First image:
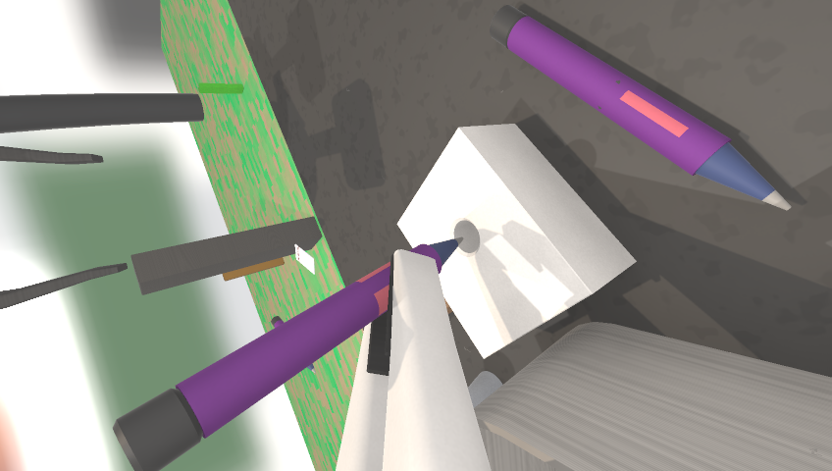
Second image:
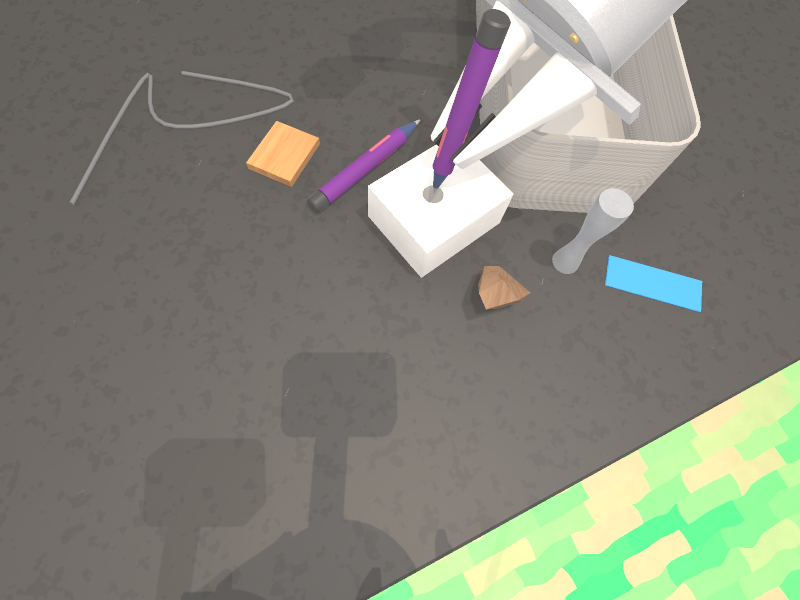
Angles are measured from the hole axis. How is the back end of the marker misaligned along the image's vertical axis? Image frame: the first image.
Tilted down
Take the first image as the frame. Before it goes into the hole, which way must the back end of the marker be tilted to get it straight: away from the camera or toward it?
The back end must be tilted 4.2° away from the camera.
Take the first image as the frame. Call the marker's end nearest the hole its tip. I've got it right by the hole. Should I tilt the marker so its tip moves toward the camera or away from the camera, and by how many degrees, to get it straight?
Tip toward the camera, 4.2°
